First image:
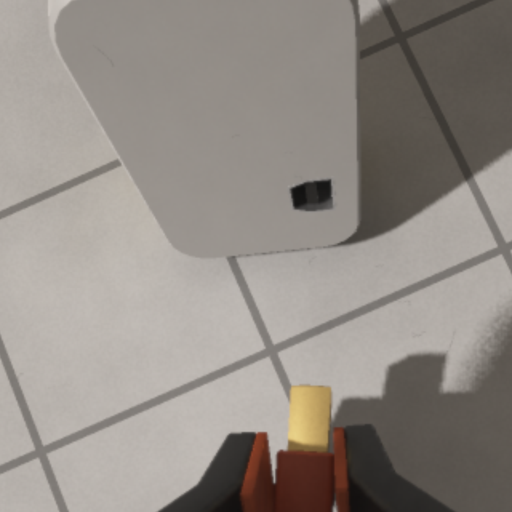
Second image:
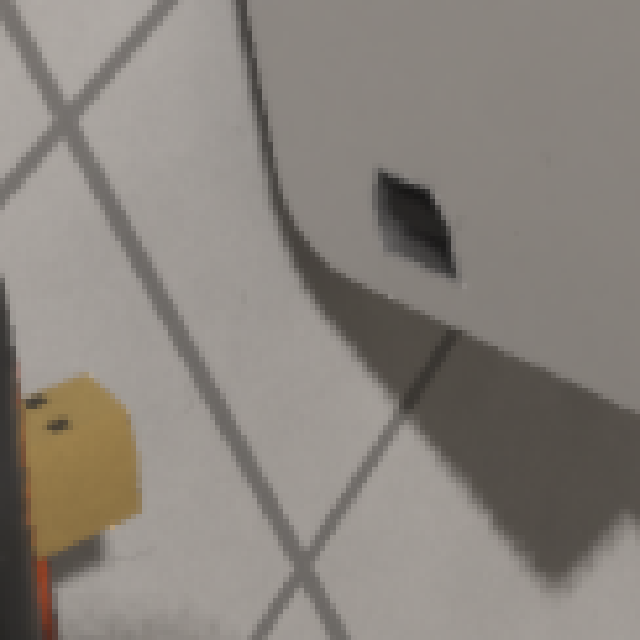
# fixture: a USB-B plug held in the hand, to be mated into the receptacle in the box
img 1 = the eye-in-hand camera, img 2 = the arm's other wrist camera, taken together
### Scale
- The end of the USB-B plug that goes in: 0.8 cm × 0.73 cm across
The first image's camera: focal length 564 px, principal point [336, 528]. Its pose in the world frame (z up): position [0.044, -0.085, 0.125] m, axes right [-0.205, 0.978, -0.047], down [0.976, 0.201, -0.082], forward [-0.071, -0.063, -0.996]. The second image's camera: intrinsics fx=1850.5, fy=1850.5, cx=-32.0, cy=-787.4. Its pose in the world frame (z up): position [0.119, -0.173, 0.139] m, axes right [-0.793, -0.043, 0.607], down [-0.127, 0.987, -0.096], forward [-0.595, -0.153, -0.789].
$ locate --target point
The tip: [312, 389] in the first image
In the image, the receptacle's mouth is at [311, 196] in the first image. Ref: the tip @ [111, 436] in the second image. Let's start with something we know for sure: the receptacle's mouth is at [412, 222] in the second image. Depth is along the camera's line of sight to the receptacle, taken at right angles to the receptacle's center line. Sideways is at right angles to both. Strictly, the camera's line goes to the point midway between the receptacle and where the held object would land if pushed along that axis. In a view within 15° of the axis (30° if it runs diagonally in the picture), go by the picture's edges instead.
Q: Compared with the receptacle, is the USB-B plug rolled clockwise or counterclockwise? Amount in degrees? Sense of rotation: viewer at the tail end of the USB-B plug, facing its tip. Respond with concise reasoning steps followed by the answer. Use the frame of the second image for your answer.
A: Across its tip, its midline runs from [108, 388] to [113, 484]
Matched to the receptacle, that would run from [107, 388] to [114, 485]
So it's rolled about 1° clockwise
So: clockwise, 1 degree
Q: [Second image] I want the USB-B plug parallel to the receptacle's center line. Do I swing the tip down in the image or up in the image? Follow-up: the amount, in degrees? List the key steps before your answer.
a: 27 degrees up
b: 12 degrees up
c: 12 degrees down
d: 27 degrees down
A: Tip at [111, 436]
10 mm back along its center line: [1, 483]
If it were straight, that would be at [13, 512]
The difference has a component of 31.0 px up in the image
At about 15.51 px/mm, that's 31.0 / 15.51 = 2.0 mm
Its tail end leans asin(2.0 / 10) = 12° that way, so its tip points down in the image
So: b
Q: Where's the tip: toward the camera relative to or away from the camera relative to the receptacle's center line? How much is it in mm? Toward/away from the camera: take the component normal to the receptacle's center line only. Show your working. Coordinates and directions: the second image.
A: The second image: tip at [111, 436], receptacle at [412, 222]
The first image: tip at [312, 389], receptacle at [311, 196]
Let g be the gap along the axis, d the offset away from the second image's camera, and s the offset downward in the second image
s ≈ -1.2 mm
In the second image it looks 28.7 mm out along the axis: 0.79 g + 0.61 d = 28.7
In the first image it looks -2.9 mm across the axis (right is positive): 0.68 d + 0.74 s = -2.9
Solving: g = 38.6 mm, d = -3.0 mm
So: toward, 3.0 mm
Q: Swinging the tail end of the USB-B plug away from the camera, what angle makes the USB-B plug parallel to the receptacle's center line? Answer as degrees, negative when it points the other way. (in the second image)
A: 0
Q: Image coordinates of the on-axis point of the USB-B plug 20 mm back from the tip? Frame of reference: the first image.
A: [305, 496]
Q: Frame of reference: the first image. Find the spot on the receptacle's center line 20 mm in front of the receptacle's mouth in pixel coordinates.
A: [320, 295]
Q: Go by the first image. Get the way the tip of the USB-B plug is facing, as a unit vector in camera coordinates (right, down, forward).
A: [0.06, -1.00, -0.06]
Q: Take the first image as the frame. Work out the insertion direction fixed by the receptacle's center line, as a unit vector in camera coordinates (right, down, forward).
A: [-0.08, -0.99, 0.09]
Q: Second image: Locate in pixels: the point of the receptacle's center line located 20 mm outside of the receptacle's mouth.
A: [264, 338]
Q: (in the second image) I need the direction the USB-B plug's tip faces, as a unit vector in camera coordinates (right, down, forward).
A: [0.87, -0.02, 0.50]
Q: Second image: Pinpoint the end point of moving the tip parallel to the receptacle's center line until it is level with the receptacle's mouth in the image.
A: [419, 197]
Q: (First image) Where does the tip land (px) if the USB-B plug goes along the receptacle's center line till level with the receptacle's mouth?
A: [296, 193]
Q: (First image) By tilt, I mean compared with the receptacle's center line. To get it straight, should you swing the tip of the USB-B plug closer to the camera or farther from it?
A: farther
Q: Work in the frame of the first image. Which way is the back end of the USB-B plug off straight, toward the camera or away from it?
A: Away from the camera, by 8°.
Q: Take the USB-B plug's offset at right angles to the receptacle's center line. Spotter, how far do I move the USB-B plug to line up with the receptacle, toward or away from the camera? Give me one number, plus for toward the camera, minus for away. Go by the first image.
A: -1.3 mm
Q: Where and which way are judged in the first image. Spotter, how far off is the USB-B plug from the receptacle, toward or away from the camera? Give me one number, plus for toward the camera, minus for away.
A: +1.3 mm
